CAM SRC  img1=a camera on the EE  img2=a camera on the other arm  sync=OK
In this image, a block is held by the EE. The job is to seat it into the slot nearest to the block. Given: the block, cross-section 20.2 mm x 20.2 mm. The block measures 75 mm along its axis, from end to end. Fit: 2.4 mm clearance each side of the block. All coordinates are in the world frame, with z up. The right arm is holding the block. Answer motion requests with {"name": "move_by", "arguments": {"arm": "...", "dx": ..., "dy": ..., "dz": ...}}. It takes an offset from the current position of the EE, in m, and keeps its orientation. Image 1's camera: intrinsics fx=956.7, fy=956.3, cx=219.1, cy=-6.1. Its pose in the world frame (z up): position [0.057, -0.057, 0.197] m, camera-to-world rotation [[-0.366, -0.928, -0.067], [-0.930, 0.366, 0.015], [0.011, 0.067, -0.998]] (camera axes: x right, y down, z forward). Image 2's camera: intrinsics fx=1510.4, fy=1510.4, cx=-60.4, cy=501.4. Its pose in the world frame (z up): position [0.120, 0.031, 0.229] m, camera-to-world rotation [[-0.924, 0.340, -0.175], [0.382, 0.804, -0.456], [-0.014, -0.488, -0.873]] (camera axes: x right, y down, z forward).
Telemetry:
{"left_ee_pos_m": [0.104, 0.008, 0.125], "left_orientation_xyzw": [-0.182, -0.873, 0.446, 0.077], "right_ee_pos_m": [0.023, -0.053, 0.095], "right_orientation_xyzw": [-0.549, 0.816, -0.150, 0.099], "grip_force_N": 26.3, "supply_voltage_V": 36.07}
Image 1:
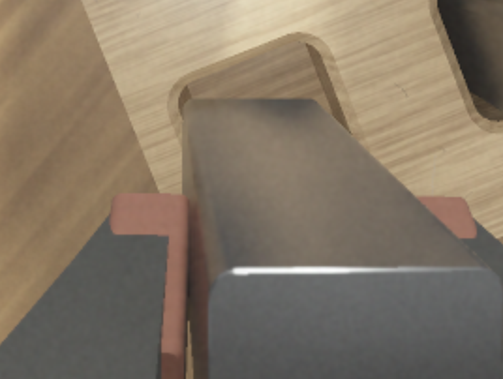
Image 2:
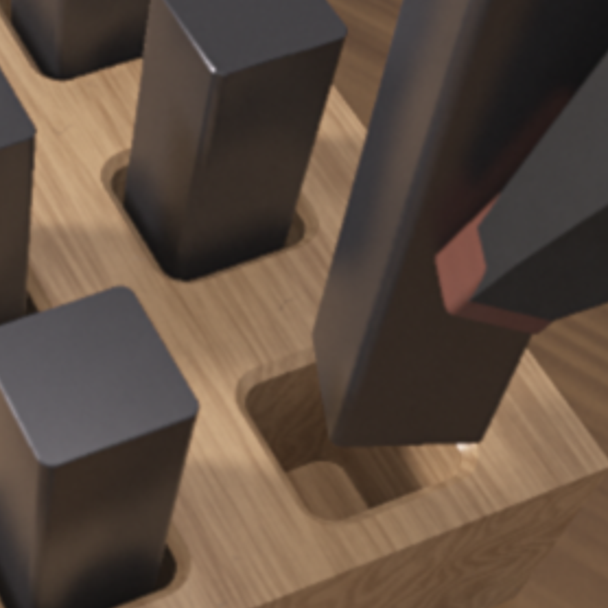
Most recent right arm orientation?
[-0.549, 0.816, -0.150, 0.099]
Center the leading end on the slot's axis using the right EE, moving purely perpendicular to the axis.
{"name": "move_by", "arguments": {"arm": "right", "dx": 0.000, "dy": -0.004, "dz": 0.000}}
